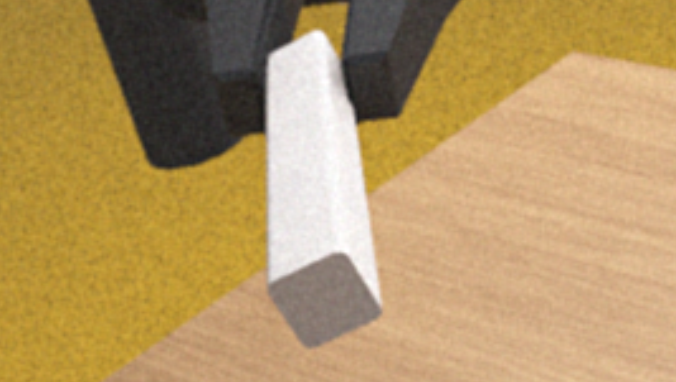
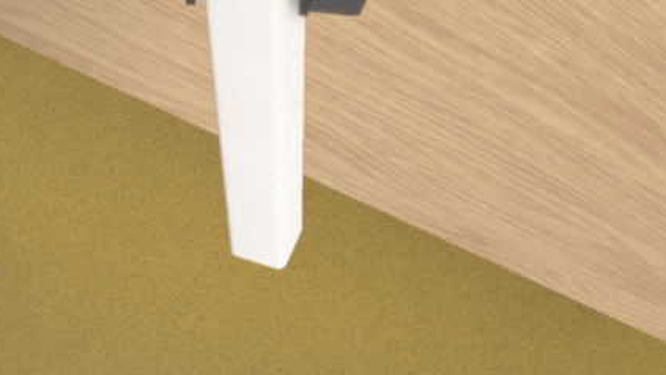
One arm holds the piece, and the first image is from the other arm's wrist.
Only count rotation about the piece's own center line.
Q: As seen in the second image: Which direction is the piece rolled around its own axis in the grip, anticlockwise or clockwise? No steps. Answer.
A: Clockwise

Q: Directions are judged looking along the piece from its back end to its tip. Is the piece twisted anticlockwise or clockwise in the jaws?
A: Clockwise

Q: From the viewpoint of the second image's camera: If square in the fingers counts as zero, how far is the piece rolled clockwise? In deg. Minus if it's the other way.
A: 19
